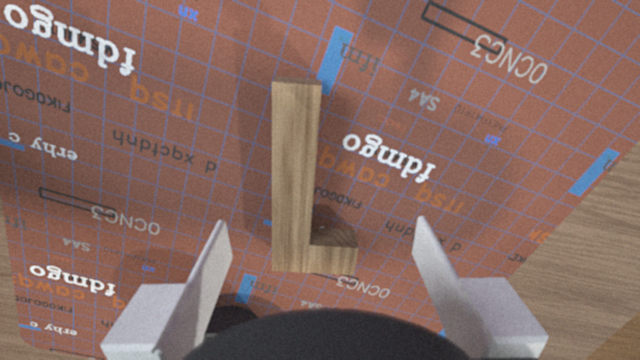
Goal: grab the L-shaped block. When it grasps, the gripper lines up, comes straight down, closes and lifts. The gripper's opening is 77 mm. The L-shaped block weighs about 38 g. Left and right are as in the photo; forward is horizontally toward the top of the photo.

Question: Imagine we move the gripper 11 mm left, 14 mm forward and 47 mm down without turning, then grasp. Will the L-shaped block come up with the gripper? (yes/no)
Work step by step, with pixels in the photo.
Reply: Open fingertips: (229, 161) and (372, 158)
Their height above the table: 15 mm
Way in: clear.
The fingers overlap it by 4 mm from their tips.
Width at the pads: 25 mm
Once gripped, the pads press on it head-on.
Weight: about 38 g
Center of mass: (302, 200), 29 mm horizontally from the middle of where it's gripped
The pads can hold that.
Answer: yes

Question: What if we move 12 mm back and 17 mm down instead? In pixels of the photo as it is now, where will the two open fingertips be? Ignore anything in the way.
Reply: (243, 236) and (399, 232)

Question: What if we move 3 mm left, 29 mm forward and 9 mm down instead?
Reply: (218, 166) and (411, 161)

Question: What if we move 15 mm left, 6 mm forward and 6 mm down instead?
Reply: (196, 219) and (376, 216)

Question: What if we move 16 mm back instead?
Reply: (235, 267) and (408, 263)
